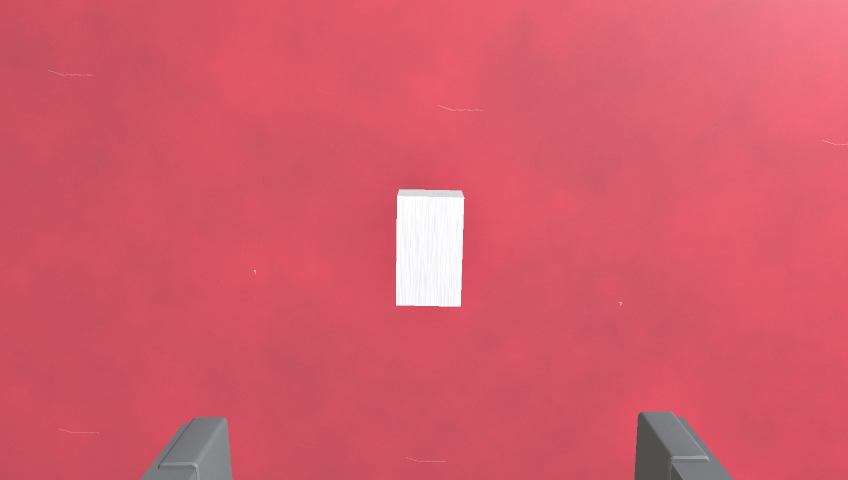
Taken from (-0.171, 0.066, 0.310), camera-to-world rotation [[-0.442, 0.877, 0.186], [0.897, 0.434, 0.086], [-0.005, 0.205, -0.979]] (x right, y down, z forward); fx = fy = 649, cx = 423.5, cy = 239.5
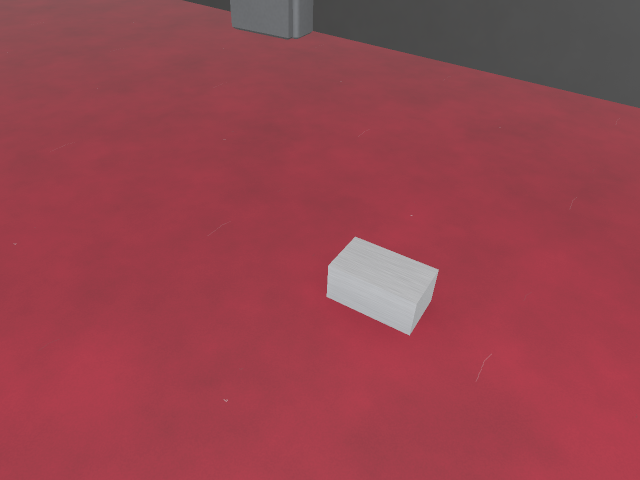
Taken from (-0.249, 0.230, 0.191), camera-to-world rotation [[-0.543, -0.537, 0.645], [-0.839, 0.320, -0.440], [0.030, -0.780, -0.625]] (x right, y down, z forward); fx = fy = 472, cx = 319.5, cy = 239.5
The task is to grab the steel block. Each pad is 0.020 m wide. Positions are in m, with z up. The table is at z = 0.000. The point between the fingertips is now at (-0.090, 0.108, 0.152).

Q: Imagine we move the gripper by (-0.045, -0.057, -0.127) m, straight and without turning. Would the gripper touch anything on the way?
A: No.

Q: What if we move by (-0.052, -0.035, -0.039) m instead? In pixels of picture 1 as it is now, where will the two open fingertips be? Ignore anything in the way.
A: (229, 204) and (581, 199)

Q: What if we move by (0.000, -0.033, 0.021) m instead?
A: (73, 446) and (540, 440)

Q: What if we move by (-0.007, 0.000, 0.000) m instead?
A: (241, 432) and (649, 427)

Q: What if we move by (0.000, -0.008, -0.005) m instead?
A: (208, 433) and (602, 428)

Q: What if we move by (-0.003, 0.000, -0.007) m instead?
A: (242, 433) and (632, 428)
